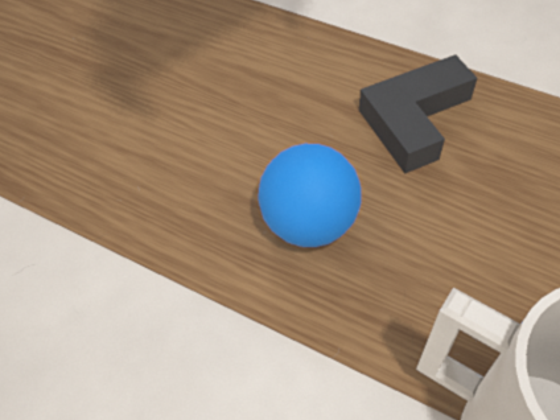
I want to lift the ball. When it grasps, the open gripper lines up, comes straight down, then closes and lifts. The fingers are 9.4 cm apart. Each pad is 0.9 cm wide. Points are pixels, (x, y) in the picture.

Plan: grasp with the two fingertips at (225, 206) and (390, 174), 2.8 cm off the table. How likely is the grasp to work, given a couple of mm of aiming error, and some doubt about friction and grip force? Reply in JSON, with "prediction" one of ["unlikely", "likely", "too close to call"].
{"prediction": "likely"}
